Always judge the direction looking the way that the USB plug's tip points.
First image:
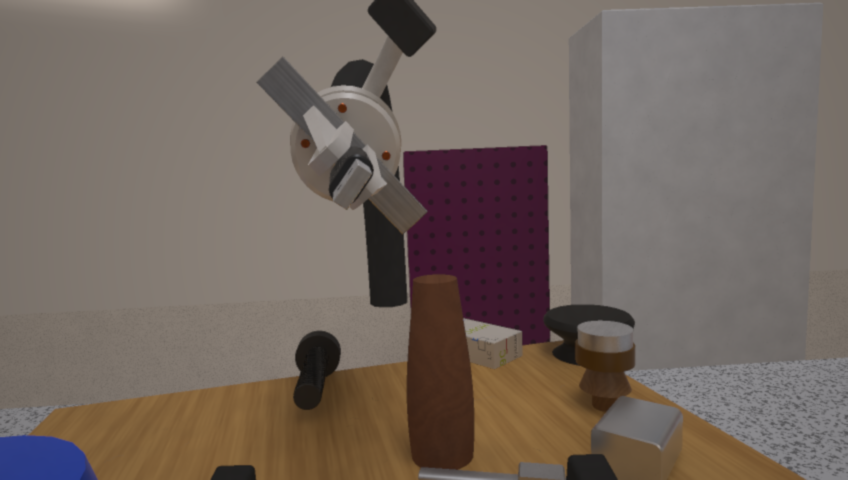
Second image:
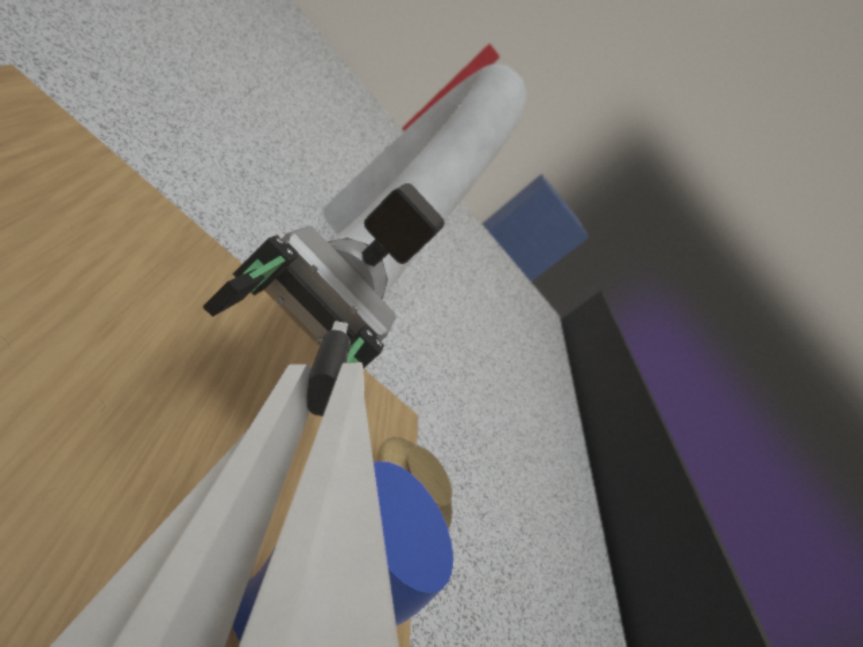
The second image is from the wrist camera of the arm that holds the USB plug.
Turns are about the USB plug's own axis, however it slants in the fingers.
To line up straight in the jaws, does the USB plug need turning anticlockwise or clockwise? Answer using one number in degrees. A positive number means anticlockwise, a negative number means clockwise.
12

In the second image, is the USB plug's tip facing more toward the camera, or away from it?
away

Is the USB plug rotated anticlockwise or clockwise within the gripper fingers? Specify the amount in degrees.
clockwise, 12 degrees
